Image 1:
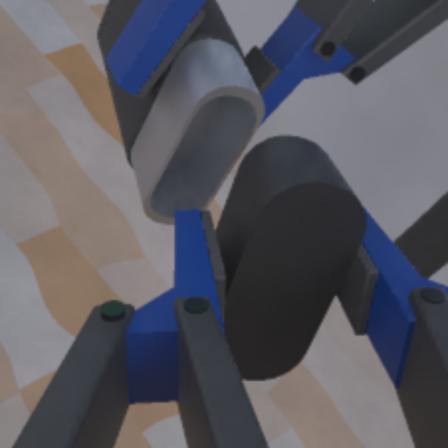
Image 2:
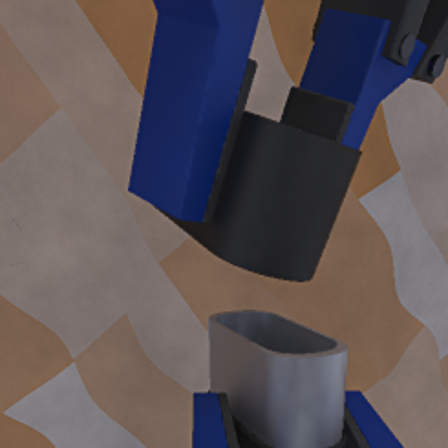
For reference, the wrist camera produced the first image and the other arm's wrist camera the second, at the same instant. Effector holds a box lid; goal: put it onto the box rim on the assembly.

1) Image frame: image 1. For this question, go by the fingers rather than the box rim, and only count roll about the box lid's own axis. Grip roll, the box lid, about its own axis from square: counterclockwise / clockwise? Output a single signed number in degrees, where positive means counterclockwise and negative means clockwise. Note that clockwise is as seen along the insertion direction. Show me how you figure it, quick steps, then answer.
Across its leading end, its midline runs from (217, 222) to (305, 241)
Square in the fingers, that would run from (215, 233) to (308, 230)
So it's rolled about 16° clockwise
=> -16
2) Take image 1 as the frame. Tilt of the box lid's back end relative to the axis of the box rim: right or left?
left
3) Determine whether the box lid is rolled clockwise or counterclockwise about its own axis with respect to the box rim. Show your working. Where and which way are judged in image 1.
Across its leading end, its midline runs from (217, 222) to (305, 241)
Matched to the box rim, that would run from (219, 218) to (303, 245)
So it's rolled about 6° counterclockwise
=> counterclockwise
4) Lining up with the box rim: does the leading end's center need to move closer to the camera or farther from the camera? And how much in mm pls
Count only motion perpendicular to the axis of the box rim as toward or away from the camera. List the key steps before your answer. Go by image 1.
Image 1: leading end at (262, 232), box rim at (201, 162)
Image 2: leading end at (224, 235), box rim at (271, 330)
Let g be the gap along the axis, d the offset away from image 1's camera, and s the offset to the right in image 1
s ≈ 8.4 mm
In image 1 it looks 22.5 mm out along the axis: 0.69 g + 0.72 d - 0.03 s = 22.5
In image 2 it looks -11.2 mm across the axis (right is positive): -0.94 d - 0.34 s = -11.2
Solving: g = 23.7 mm, d = 8.9 mm
=> closer, 8.9 mm
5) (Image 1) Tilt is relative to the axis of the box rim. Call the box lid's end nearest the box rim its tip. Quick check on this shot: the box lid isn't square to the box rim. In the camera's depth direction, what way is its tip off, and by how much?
Away from the camera, 19°
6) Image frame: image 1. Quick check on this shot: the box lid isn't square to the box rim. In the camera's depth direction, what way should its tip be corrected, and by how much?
Toward the camera, 19°
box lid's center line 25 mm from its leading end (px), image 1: (282, 288)
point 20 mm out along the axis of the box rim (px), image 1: (219, 213)
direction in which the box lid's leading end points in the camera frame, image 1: [-0.10, -0.49, 0.86]
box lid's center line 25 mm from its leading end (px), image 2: (259, 120)
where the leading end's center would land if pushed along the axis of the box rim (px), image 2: (225, 334)
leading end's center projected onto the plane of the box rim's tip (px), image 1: (237, 171)
